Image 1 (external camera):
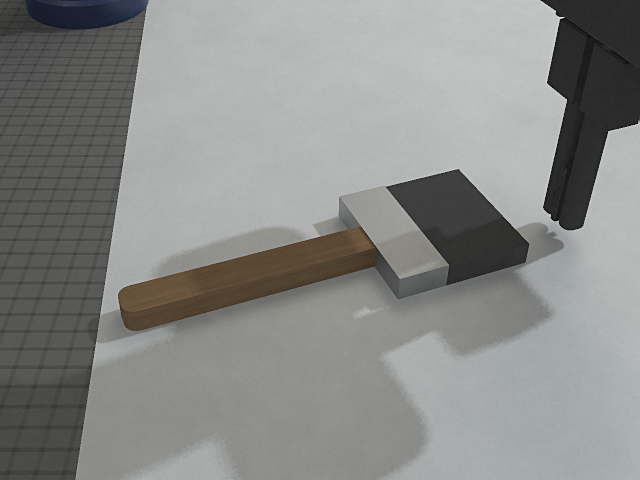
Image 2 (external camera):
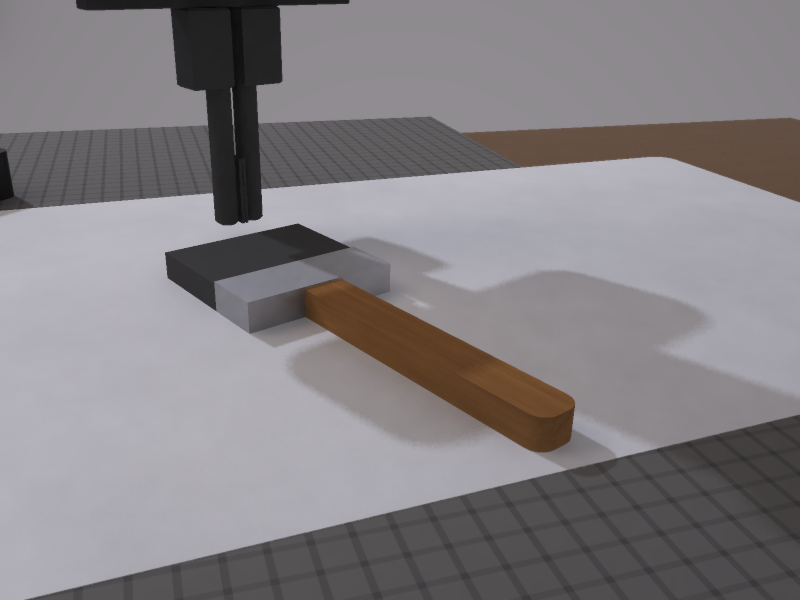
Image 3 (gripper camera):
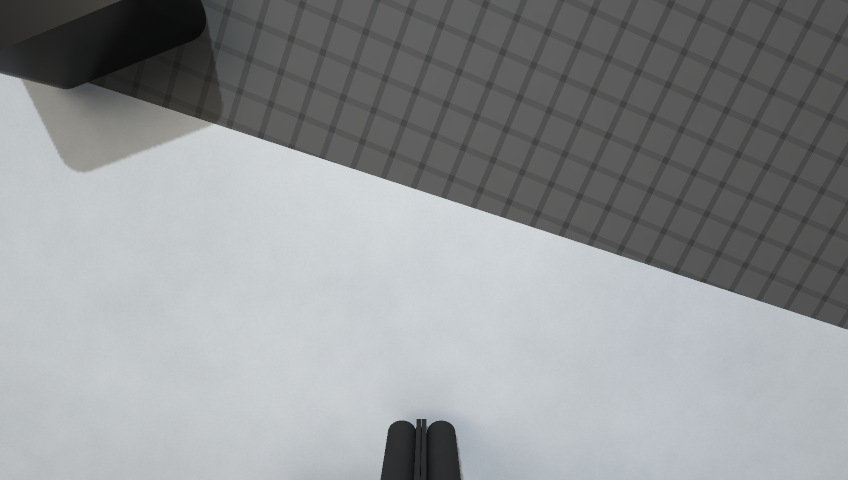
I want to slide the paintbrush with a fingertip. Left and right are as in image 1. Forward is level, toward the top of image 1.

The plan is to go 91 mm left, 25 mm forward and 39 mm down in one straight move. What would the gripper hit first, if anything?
The table
